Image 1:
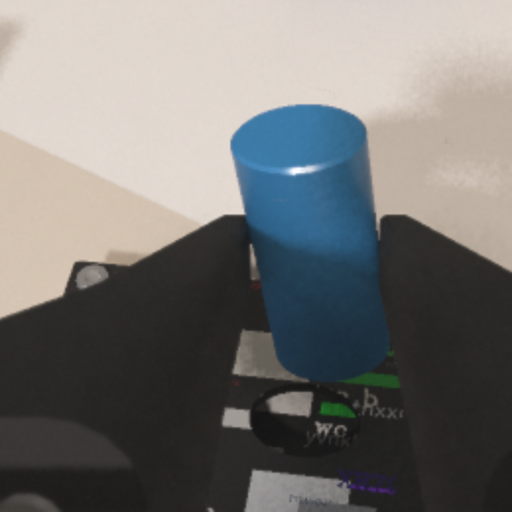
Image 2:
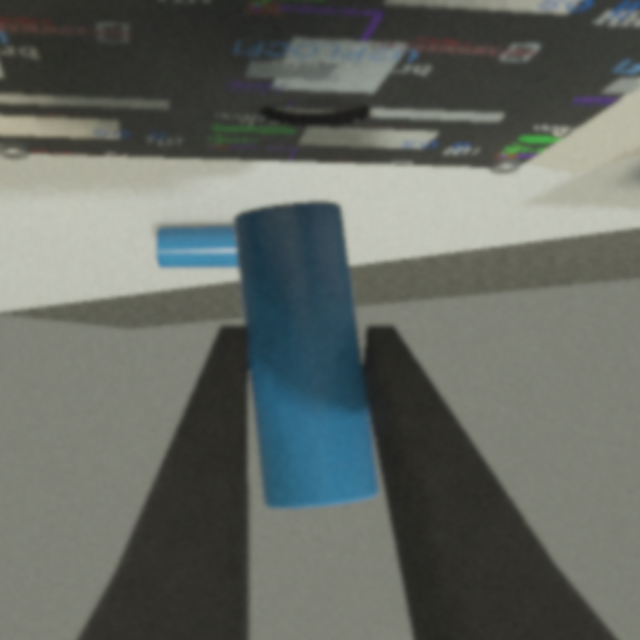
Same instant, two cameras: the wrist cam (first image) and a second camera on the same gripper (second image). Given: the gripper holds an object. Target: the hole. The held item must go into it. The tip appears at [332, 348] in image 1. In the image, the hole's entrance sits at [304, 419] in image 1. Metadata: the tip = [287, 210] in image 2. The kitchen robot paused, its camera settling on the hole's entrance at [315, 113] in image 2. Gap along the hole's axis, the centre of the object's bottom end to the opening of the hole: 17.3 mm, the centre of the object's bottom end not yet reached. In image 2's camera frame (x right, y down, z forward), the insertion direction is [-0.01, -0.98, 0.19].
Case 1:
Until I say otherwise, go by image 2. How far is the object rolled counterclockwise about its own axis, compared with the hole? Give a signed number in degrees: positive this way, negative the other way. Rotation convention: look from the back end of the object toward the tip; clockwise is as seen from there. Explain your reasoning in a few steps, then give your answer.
Across its tip, its midline runs from [236, 215] to [338, 204]
Matched to the hole, that would run from [236, 214] to [336, 206]
So it's rolled about 7° counterclockwise
=> 7

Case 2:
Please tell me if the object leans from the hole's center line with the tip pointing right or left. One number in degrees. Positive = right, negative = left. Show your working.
Tip at [287, 210]
50 mm back along its center line: [320, 487]
If it were straight, that would be at [292, 490]
The difference has a component of 28.2 px right
At about 5.73 px/mm, that's 28.2 / 5.73 = 4.9 mm
Its back end leans asin(4.9 / 50) = 6° that way, so its tip points left
=> -6

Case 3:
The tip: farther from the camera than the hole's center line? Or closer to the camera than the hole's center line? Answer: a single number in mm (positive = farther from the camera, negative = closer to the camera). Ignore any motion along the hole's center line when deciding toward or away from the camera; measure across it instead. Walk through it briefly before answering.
Image 2: tip at [287, 210], hole at [315, 113]
Image 1: tip at [332, 348], hole at [304, 419]
Let g be the gap along the axis, d the offset away from image 2's camera, and s the offset to the right in image 2
s ≈ -5.5 mm
In image 2 it looks 17.5 mm out along the axis: 0.94 g + 0.34 d + 0.01 s = 17.5
In image 1 it looks 12.1 mm out along the axis: 0.51 g + 0.86 d - 0.03 s = 12.1
Solving: g = 17.4 mm, d = 3.6 mm
=> 3.6

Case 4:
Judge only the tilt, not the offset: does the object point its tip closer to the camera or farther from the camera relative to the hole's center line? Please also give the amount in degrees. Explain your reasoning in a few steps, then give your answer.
If it were straight, the object would be seen about 76° from end-on
It's seen about 79° from end-on
Its back end leans 79 - 76 = 3° farther from the camera, so its tip points closer to the camera
=> Closer, 3°
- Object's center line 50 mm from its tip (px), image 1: [299, 146]
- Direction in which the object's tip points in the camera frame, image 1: [0.11, 0.73, 0.68]
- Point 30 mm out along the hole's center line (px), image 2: [319, 274]
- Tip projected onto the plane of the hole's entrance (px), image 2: [285, 120]
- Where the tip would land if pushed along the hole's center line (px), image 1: [332, 401]

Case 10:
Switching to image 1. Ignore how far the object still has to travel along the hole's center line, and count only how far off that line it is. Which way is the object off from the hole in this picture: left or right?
right

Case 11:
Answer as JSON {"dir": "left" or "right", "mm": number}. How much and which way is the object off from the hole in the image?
{"dir": "right", "mm": 5.3}

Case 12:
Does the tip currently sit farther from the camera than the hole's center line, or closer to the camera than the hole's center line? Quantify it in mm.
Farther, 3.9 mm
